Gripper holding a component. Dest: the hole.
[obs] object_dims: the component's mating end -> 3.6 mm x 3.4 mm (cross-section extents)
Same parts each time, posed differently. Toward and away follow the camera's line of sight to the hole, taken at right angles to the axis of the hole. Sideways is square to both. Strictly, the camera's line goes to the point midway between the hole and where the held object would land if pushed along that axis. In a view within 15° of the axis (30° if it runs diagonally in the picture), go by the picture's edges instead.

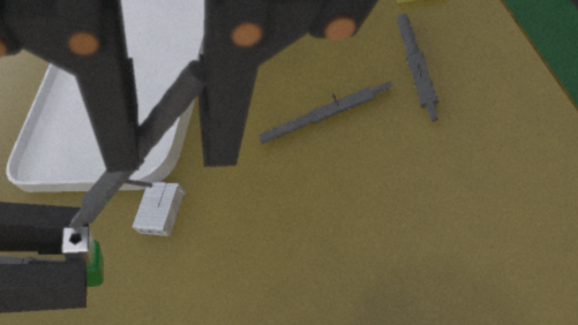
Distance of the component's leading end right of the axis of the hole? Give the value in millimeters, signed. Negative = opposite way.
1.2
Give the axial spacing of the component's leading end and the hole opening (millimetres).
1.5 mm

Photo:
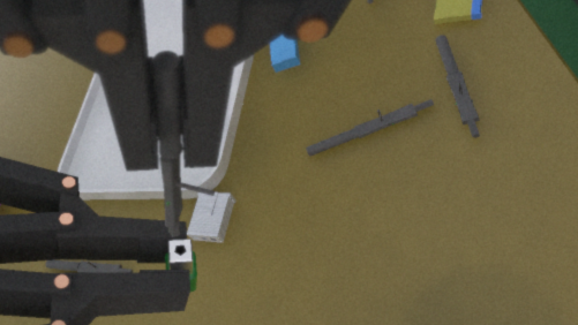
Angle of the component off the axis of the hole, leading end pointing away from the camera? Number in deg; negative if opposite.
0
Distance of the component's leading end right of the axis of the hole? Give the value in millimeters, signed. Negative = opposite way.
-1.5
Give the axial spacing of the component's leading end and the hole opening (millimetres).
17.5 mm
